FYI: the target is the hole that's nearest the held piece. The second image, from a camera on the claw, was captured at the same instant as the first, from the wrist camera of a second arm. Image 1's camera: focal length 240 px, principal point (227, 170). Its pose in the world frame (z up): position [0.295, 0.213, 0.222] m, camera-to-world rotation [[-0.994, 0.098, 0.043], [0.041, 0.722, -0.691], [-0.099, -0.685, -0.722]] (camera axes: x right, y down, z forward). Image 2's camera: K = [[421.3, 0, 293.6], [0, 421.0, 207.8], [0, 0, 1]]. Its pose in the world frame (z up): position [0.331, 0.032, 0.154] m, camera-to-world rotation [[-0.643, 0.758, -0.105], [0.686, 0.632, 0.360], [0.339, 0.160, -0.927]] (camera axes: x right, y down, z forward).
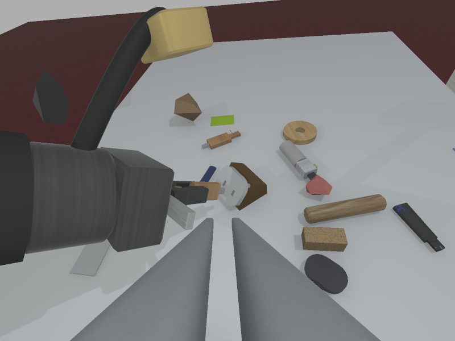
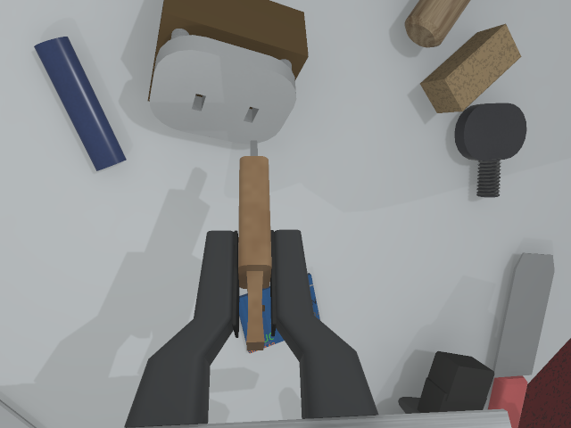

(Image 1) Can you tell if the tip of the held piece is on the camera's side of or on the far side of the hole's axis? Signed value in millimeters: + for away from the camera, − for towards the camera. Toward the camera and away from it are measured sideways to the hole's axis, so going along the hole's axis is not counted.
-1.6
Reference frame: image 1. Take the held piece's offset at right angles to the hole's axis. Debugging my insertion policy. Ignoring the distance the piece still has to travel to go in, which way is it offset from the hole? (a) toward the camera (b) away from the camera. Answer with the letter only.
a
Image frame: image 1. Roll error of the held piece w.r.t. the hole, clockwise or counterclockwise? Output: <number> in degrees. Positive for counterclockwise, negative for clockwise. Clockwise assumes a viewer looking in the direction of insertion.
18
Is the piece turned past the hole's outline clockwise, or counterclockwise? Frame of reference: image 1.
counterclockwise
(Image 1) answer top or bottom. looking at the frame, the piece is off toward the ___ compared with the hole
top
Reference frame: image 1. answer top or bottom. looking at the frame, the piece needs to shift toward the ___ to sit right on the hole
bottom
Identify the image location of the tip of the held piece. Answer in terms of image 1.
(224, 190)
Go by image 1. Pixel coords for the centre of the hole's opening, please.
(232, 192)
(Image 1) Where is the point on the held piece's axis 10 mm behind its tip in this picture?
(216, 191)
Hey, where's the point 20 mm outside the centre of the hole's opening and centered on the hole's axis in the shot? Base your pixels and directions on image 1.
(219, 193)
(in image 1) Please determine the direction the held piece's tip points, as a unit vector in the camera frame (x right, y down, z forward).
[0.72, 0.05, 0.69]
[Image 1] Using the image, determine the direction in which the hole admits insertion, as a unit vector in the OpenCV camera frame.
[0.72, 0.05, 0.69]
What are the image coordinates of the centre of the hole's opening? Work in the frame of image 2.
(251, 115)
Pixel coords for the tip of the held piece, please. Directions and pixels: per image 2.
(253, 145)
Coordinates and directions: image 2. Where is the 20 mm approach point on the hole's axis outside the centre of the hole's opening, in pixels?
(251, 166)
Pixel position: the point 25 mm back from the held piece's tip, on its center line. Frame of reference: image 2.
(254, 219)
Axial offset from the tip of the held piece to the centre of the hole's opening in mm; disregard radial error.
14.4 mm
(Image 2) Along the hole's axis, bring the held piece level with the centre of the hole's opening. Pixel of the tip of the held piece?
(253, 109)
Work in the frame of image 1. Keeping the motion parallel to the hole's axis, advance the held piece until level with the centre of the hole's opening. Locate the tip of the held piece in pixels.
(233, 190)
